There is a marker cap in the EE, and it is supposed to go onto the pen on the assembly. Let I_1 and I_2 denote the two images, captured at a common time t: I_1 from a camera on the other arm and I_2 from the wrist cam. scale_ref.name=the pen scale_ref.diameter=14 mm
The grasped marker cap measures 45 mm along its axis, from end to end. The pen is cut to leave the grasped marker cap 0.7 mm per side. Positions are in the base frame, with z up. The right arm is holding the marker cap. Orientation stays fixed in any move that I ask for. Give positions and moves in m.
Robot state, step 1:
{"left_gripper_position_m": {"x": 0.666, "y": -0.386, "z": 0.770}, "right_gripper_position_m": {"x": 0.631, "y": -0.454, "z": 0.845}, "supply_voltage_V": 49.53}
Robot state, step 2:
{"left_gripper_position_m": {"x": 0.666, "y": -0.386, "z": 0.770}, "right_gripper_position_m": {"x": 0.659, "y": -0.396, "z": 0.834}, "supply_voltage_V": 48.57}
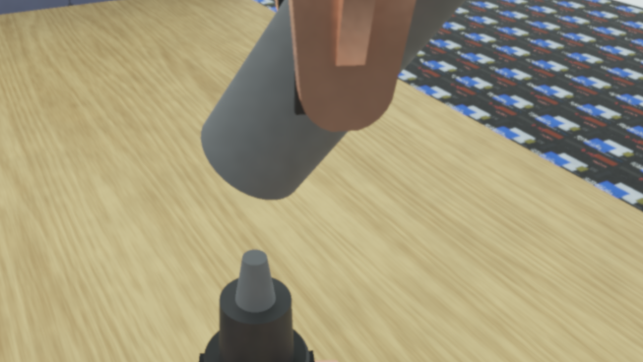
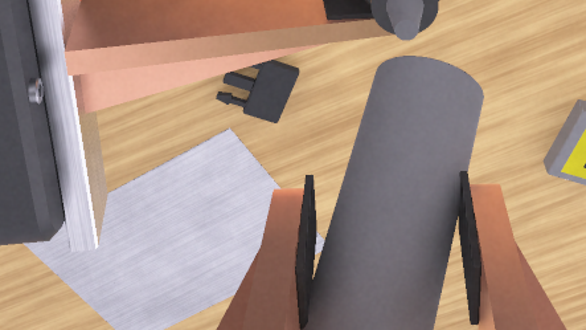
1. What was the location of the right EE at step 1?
{"x": 0.631, "y": -0.454, "z": 0.845}

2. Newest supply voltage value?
48.57 V
